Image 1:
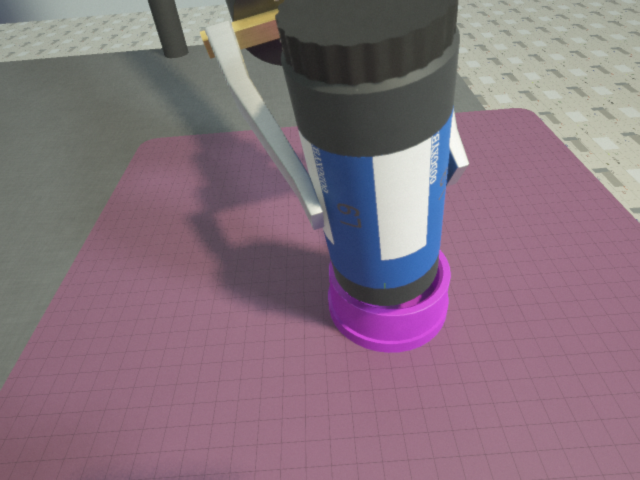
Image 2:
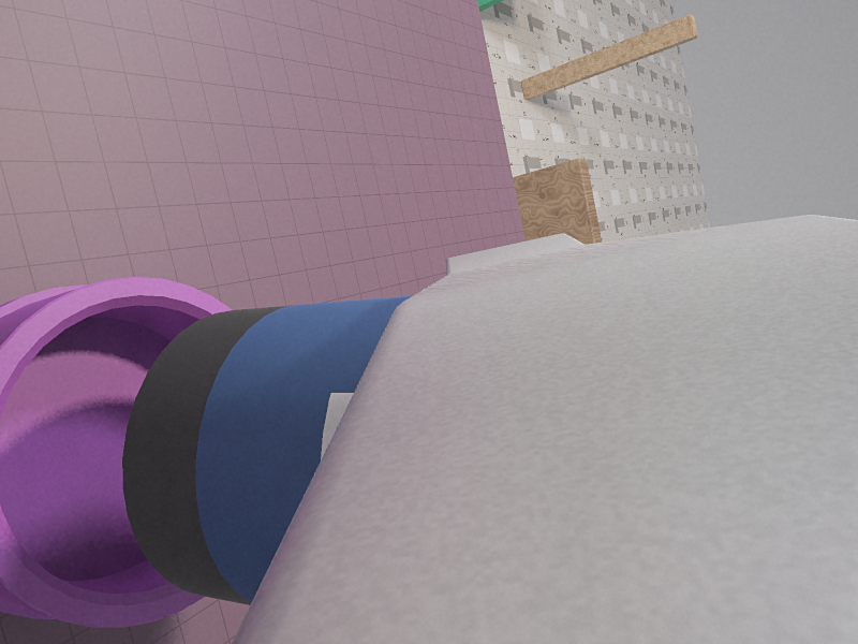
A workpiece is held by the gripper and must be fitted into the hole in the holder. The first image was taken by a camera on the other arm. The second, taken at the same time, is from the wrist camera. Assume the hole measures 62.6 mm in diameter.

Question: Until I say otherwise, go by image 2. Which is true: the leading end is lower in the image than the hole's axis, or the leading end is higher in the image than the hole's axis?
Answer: lower
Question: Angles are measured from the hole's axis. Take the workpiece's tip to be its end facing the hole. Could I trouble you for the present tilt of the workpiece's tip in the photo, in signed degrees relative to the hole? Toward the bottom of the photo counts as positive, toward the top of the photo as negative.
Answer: -2°
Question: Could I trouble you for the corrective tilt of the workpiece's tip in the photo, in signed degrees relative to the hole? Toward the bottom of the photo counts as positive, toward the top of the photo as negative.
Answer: +2°
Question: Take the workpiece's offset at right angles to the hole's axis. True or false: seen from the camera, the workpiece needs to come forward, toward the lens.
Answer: True
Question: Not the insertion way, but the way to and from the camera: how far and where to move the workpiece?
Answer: 10 mm closer to the camera
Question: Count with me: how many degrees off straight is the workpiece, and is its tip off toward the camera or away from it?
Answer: 10 degrees, toward the camera.
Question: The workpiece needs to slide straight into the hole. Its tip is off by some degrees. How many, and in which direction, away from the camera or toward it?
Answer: 10 degrees, toward the camera.
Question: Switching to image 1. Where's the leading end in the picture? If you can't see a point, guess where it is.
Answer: (384, 262)
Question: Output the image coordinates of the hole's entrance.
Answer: (388, 267)
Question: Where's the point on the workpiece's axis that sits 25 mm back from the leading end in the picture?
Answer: (382, 235)
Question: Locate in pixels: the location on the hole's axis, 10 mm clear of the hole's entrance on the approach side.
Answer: (389, 255)
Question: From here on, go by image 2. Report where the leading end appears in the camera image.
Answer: (237, 447)
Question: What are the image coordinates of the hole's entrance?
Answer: (159, 443)
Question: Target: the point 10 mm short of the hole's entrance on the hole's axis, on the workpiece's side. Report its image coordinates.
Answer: (184, 443)
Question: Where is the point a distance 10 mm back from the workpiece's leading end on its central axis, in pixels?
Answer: (272, 449)
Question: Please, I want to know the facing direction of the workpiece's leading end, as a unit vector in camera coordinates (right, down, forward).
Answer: [-0.89, 0.05, 0.45]
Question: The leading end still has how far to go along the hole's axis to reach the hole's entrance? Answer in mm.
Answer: 14 mm
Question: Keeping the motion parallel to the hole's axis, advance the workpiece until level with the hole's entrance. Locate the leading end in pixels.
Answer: (199, 447)
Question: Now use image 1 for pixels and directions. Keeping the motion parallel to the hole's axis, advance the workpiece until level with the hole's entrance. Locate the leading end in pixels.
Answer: (383, 278)
